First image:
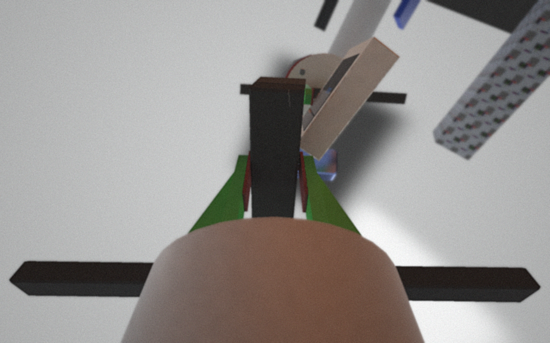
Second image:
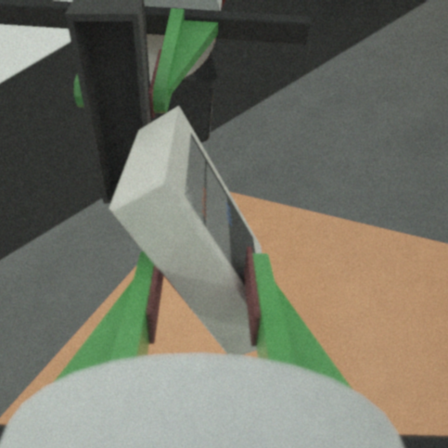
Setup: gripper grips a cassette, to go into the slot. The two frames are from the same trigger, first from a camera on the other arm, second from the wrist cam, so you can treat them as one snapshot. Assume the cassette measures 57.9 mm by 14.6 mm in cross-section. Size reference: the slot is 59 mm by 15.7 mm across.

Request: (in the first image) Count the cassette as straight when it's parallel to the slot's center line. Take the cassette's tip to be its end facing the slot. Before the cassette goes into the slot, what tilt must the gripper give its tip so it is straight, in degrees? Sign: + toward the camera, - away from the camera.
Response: -9°
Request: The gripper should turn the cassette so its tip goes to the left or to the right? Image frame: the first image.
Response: So the tip goes to the left.
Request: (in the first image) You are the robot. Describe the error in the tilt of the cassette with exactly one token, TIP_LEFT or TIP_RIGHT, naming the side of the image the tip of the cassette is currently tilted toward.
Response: TIP_RIGHT
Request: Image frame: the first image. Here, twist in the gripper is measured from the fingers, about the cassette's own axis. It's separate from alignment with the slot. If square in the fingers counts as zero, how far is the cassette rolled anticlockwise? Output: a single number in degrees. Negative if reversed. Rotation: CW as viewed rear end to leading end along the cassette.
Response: +30
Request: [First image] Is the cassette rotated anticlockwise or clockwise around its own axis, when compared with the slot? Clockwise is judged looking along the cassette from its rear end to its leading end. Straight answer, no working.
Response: Anticlockwise
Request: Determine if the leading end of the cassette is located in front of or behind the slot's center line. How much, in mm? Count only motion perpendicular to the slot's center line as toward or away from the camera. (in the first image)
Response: 16 mm in front
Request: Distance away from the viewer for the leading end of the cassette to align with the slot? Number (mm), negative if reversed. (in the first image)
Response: +16
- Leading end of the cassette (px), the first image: [344, 104]
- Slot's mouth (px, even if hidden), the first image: [280, 146]
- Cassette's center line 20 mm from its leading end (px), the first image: [337, 100]
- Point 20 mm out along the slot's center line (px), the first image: [283, 131]
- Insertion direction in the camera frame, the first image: [-0.12, 0.49, -0.86]
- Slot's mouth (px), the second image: [117, 125]
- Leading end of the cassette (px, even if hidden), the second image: [205, 192]
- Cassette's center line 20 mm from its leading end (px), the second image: [205, 223]
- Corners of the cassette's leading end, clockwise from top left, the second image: [142, 130], [178, 108], [257, 243], [226, 257]
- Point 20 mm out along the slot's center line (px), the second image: [111, 160]
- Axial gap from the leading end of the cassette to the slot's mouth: 9 mm
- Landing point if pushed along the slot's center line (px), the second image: [204, 176]
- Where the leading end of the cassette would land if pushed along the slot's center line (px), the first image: [347, 110]
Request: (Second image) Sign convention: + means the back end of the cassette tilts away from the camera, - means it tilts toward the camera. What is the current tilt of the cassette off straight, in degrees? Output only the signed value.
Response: -9
